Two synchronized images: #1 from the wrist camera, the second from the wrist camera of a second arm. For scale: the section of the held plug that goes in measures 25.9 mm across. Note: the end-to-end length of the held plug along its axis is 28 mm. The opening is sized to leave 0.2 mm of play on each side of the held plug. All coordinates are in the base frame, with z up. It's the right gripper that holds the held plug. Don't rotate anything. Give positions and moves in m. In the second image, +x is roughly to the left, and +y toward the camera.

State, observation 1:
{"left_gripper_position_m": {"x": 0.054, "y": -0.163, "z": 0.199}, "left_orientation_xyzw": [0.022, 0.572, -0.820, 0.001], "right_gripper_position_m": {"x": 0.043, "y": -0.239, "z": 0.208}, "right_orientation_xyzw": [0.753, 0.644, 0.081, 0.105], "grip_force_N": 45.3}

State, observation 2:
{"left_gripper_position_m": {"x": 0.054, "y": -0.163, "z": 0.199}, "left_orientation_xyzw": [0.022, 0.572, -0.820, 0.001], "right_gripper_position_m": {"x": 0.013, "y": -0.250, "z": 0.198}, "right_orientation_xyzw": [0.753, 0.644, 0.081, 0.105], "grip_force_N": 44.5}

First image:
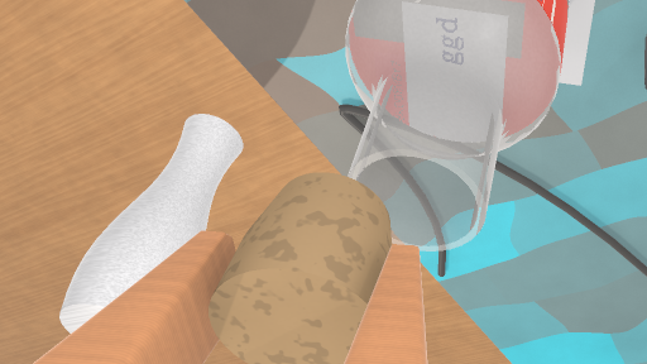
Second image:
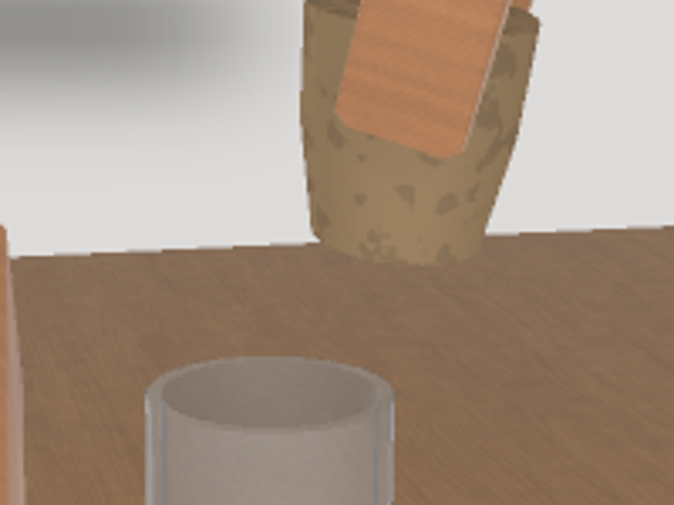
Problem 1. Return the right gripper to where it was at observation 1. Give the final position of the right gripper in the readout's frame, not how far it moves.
{"x": 0.043, "y": -0.239, "z": 0.208}
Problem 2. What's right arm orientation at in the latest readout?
[0.753, 0.644, 0.081, 0.105]
